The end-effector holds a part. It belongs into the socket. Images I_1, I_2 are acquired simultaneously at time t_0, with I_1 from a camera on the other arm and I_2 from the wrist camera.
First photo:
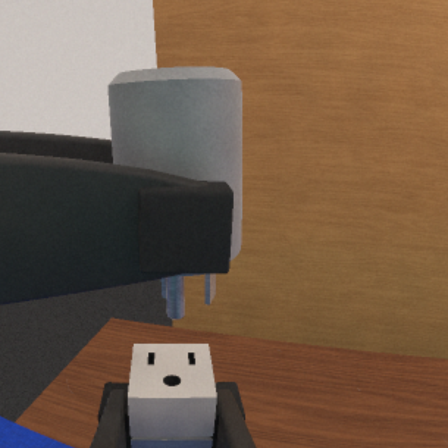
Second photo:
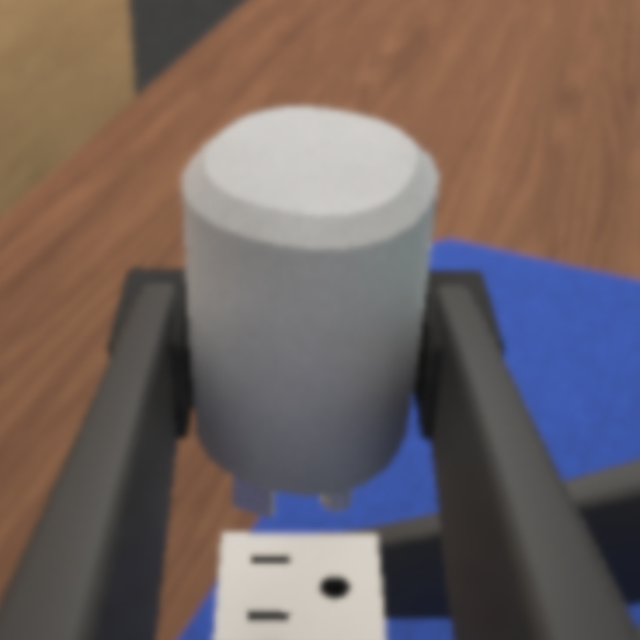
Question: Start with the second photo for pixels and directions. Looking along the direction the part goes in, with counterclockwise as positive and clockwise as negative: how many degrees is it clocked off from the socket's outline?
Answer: -21°
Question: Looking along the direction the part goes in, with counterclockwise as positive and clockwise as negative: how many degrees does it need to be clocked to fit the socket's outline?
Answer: 21°
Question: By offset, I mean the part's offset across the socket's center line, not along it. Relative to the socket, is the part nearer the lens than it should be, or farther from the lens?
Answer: Farther
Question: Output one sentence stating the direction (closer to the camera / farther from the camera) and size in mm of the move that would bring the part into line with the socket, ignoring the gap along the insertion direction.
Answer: Move it 3 mm closer to the camera.
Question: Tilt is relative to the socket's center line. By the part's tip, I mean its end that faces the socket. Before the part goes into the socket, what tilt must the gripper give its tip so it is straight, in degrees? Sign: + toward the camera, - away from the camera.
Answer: +3°
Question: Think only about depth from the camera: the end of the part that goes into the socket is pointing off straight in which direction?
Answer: Away from the camera
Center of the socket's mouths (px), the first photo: [171, 368]
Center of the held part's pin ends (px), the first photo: [183, 305]
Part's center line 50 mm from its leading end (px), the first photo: [176, 120]
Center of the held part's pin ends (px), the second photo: [300, 492]
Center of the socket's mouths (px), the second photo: [299, 587]
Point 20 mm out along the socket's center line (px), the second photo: [301, 512]
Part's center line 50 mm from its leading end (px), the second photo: [309, 237]
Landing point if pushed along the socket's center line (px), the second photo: [298, 574]
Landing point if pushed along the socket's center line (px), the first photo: [181, 368]
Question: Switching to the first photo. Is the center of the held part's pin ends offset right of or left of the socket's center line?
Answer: Right
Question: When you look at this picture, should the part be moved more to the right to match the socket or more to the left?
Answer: left
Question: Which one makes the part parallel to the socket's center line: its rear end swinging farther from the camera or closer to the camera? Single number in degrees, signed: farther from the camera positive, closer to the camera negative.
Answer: +1
